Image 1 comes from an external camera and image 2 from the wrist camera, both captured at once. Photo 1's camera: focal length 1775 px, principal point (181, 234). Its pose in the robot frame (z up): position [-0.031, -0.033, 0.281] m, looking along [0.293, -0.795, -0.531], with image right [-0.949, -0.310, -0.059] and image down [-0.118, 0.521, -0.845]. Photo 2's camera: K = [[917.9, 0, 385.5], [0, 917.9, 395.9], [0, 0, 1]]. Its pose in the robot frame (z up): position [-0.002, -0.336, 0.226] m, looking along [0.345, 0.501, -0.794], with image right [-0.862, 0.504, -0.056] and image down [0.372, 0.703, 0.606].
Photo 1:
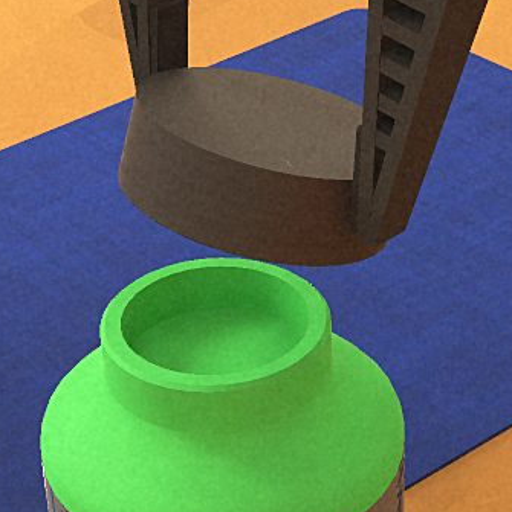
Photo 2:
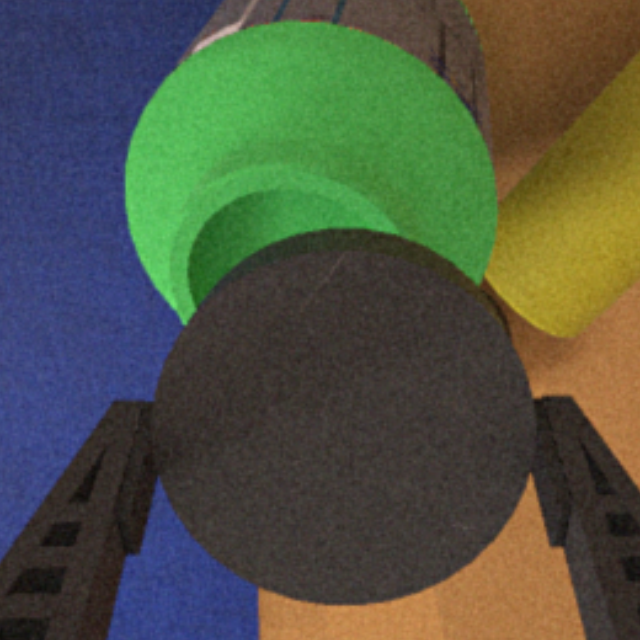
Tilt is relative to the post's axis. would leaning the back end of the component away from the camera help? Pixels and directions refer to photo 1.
no
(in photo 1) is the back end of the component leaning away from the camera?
yes
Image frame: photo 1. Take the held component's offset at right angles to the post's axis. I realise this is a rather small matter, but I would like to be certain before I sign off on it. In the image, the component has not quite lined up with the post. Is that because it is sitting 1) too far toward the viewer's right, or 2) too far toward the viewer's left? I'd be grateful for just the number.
1
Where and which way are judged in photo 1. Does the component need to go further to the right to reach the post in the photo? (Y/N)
N
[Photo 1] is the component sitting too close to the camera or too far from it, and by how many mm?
too close to the camera, 8.6 mm
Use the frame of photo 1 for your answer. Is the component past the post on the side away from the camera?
No
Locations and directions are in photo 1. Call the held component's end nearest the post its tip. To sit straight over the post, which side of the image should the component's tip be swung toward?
Right
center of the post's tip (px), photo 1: (215, 318)
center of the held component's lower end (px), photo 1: (253, 203)
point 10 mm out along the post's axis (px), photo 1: (212, 272)
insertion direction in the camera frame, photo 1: [0.06, 0.85, 0.53]
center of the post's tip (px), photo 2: (292, 287)
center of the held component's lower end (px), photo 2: (347, 397)
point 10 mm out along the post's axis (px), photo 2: (283, 320)
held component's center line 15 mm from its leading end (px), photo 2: (344, 440)
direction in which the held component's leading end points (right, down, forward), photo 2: [-0.02, -0.35, 0.94]
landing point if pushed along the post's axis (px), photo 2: (363, 288)
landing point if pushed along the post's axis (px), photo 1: (259, 343)
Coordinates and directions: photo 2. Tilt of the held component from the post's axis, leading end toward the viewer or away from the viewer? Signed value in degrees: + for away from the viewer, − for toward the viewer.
18
